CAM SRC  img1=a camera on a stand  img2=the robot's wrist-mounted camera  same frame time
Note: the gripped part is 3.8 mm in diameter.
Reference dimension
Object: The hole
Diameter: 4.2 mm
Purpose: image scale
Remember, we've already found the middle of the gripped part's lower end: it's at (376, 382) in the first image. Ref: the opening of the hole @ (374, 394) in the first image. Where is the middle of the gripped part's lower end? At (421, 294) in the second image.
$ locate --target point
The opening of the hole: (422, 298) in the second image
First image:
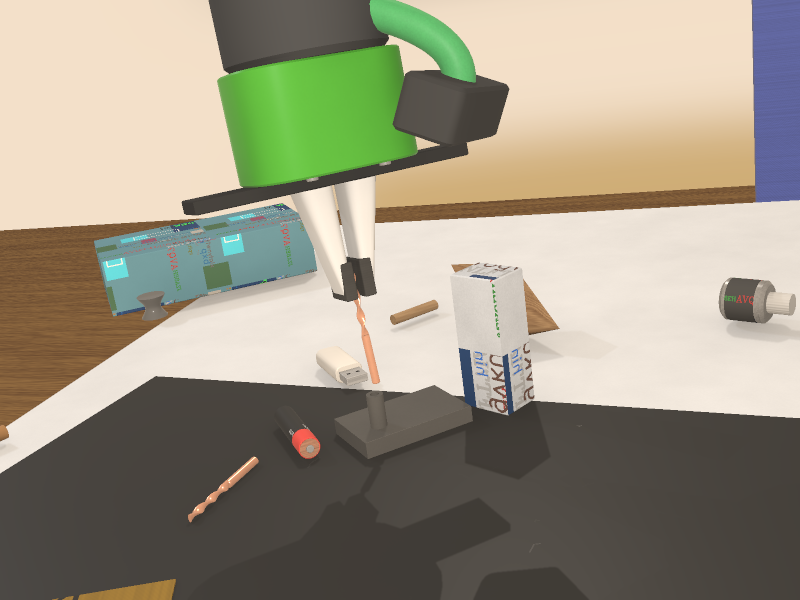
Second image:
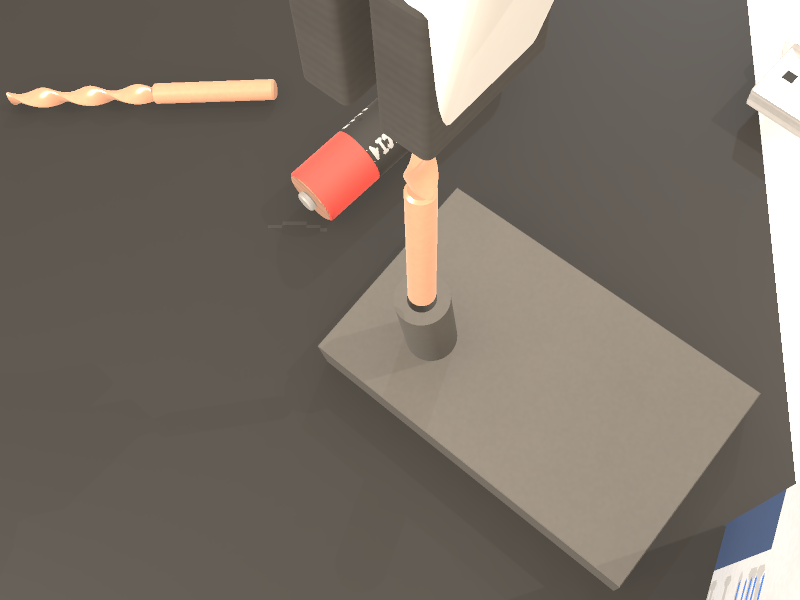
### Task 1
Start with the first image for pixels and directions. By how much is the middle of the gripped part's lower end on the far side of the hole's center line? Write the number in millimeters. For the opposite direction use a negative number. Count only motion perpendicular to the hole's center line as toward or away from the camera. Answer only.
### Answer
-0.3
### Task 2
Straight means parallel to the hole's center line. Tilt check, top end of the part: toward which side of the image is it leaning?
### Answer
Left
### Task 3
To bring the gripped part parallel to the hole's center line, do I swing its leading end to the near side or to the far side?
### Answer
Far side
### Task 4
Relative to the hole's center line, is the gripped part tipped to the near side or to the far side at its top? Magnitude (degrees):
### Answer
8° to the far side
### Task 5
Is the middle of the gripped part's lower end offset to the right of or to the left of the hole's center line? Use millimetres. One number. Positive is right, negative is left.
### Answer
1.7
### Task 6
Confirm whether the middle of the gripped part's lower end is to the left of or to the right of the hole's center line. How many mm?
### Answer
1.7 mm right
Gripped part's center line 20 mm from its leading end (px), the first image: (366, 341)
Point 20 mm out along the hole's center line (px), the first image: (368, 353)
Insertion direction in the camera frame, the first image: [0.13, 0.94, 0.30]
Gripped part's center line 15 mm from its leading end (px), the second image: (421, 231)
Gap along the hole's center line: 5.4 mm
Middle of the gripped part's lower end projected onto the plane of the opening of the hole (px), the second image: (425, 309)
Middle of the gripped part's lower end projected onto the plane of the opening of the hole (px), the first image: (378, 393)
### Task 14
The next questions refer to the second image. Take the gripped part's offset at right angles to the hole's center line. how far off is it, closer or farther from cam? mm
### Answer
closer, 1.7 mm
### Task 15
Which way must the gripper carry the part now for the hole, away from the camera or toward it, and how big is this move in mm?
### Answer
Away from the camera, 1.7 mm.
